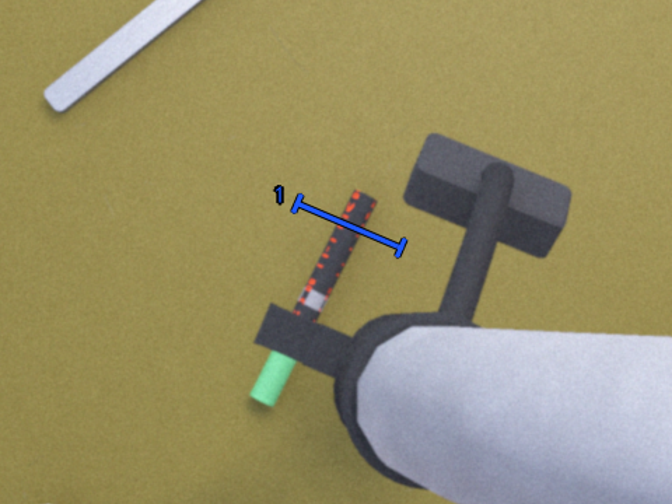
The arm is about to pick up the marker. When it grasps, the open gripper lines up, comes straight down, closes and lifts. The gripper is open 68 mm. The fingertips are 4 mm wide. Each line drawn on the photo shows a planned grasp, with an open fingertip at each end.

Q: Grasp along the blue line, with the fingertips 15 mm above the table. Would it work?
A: No.
